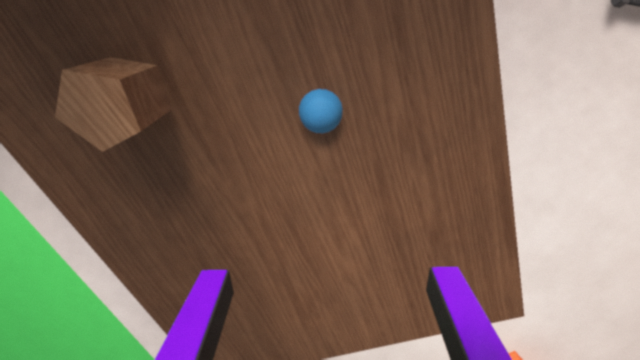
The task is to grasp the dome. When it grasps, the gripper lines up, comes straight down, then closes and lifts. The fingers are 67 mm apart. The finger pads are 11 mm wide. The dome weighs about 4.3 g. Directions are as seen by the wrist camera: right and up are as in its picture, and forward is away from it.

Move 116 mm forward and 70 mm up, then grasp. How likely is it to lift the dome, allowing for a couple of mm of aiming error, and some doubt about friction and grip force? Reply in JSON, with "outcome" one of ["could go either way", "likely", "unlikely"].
{"outcome": "could go either way"}

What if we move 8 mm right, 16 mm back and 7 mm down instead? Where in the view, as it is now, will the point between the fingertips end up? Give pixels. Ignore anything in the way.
(357, 321)

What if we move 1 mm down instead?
(329, 283)
